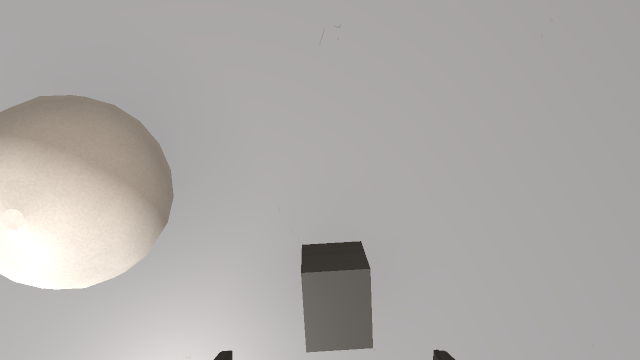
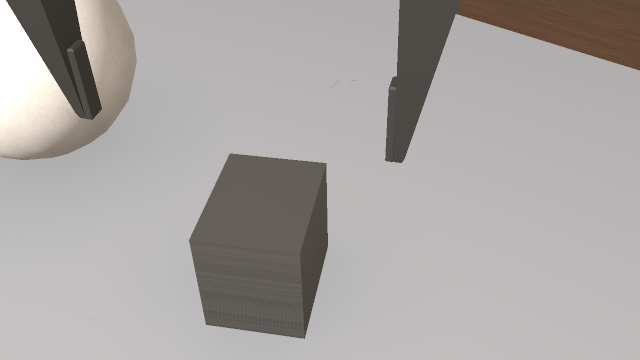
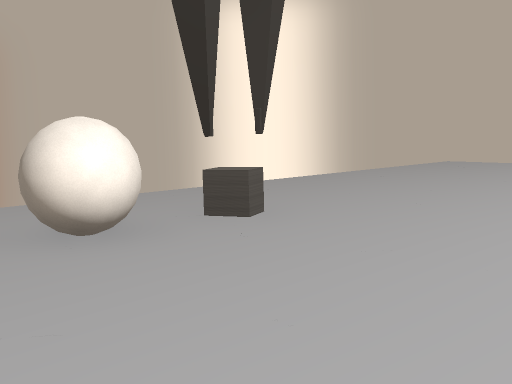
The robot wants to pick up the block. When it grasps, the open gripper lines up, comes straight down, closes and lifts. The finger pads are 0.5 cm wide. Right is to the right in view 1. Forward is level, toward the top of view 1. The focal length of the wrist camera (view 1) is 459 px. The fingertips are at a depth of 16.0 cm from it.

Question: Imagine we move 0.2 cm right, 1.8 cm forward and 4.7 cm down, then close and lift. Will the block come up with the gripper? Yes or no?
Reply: Yes

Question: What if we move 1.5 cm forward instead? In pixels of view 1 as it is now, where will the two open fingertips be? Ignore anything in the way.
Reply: (231, 317) and (435, 317)
